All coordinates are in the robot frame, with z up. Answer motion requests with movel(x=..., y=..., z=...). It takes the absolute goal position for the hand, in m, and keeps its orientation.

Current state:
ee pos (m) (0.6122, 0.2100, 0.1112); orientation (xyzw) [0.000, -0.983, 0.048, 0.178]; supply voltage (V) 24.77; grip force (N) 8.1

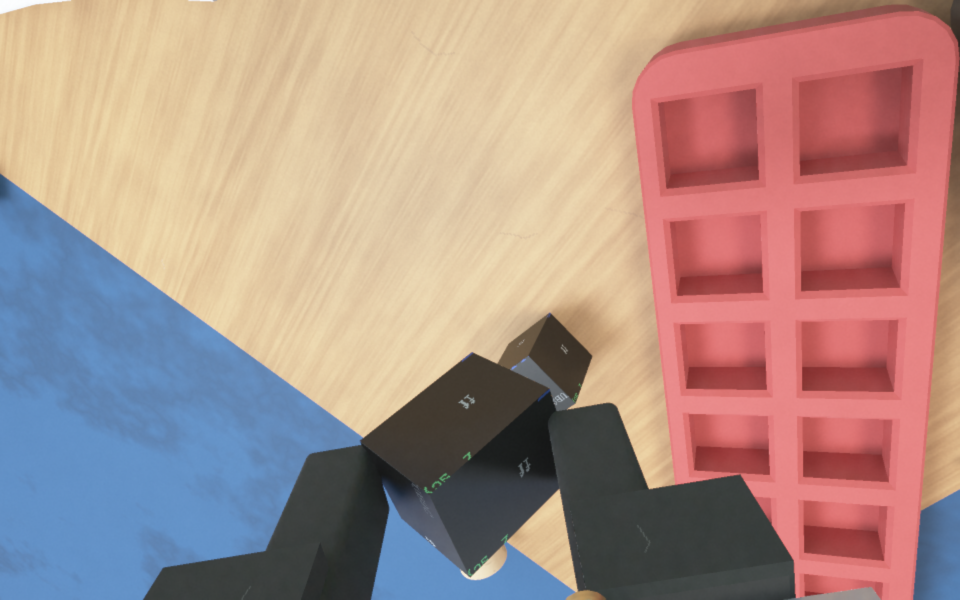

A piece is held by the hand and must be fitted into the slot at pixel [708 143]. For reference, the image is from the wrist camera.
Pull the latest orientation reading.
[0.000, -0.983, 0.048, 0.178]
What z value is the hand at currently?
0.1112 m
